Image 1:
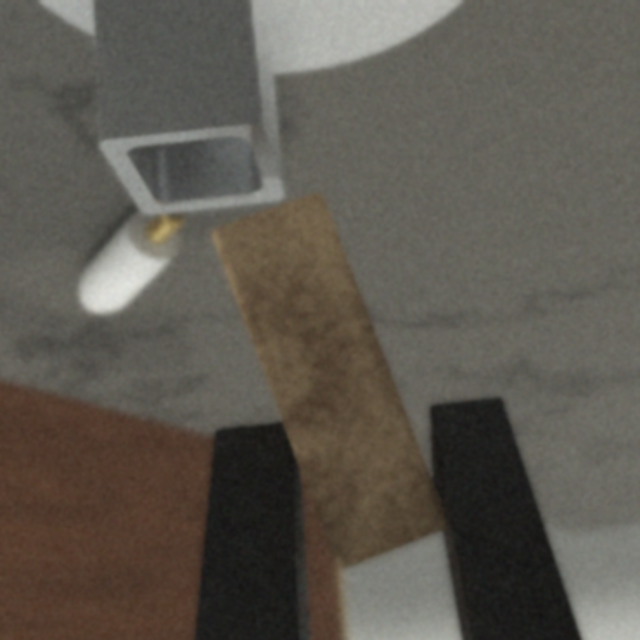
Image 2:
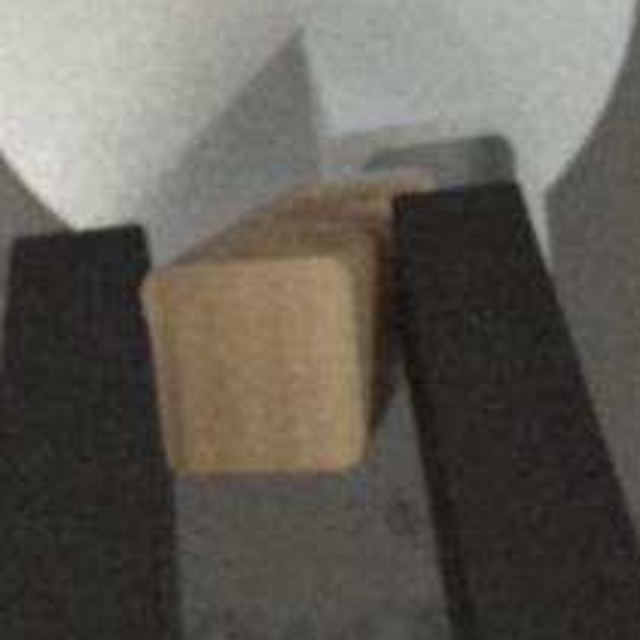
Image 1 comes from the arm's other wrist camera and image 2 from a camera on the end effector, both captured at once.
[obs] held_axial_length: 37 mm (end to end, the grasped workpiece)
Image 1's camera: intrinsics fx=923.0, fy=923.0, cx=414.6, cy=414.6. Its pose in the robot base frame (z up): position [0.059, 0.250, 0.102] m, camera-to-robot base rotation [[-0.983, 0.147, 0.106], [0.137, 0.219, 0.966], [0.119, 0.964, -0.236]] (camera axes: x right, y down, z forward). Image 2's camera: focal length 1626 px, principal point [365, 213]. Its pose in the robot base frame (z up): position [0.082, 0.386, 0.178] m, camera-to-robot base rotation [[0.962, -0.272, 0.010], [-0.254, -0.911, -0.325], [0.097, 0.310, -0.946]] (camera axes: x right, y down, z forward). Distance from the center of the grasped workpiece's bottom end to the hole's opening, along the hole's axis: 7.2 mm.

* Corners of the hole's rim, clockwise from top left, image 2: [359, 154], [512, 132], [526, 275], [378, 298]
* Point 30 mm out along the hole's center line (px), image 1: [217, 436]
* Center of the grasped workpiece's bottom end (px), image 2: [365, 257]
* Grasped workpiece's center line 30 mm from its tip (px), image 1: [369, 482]
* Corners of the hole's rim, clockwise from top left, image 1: [122, 149], [246, 135], [266, 194], [156, 206]
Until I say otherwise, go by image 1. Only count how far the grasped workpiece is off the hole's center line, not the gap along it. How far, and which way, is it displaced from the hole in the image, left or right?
7 mm right
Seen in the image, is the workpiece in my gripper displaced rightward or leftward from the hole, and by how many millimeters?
Rightward, 7 mm
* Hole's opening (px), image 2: [444, 216]
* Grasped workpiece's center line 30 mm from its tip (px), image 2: [280, 339]
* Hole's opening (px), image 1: [198, 173]
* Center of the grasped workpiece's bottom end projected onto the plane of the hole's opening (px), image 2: [357, 228]
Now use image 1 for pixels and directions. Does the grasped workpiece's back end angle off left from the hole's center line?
No
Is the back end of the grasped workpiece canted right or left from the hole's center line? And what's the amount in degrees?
Right, 15.9°
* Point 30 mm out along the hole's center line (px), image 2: [508, 356]
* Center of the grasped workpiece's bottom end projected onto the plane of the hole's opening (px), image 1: [265, 166]
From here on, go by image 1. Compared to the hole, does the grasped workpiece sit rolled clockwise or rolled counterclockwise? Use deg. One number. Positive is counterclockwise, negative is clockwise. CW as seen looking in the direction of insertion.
-2.0
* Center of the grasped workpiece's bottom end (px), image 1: [270, 225]
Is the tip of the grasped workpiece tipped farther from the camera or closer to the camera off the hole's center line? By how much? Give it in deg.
Closer, 9.5°
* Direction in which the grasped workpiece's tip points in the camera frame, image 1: [-0.36, -0.93, 0.03]
